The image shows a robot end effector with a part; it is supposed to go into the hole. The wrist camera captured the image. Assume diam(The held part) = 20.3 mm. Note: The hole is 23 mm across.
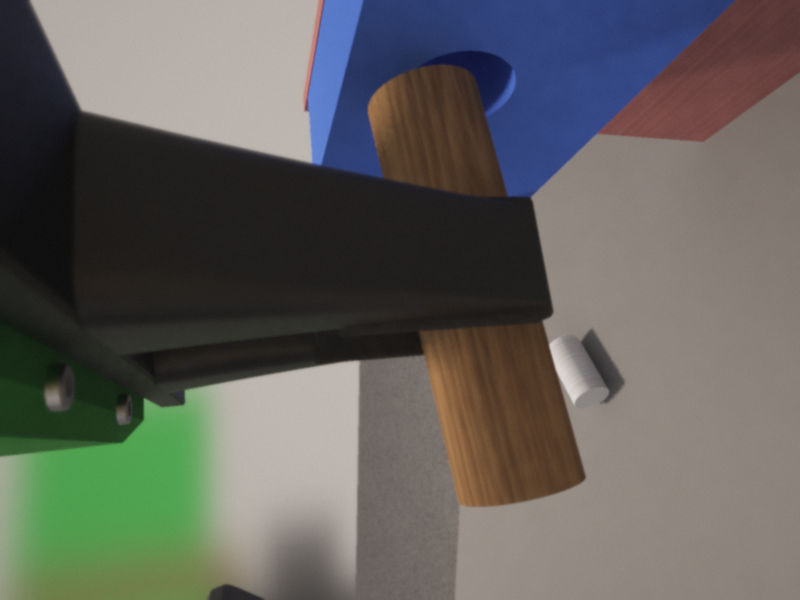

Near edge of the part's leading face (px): (416, 68)
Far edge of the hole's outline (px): (459, 125)

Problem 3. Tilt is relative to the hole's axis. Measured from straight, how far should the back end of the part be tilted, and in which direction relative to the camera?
6°, toward the camera

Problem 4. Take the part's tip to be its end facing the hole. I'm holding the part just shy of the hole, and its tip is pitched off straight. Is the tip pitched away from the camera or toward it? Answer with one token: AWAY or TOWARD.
TOWARD
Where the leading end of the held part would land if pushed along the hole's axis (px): (418, 76)

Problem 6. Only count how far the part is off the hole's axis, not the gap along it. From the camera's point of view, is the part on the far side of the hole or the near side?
The near side

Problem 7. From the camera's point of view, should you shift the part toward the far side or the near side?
The far side

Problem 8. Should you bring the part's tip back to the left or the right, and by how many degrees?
The right, 6°
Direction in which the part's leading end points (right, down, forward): [-0.22, -0.96, 0.19]
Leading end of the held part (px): (422, 100)
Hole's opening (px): (456, 92)

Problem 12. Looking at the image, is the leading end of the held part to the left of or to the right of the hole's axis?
Left

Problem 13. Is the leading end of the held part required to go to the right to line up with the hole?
Yes
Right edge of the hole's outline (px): (515, 81)
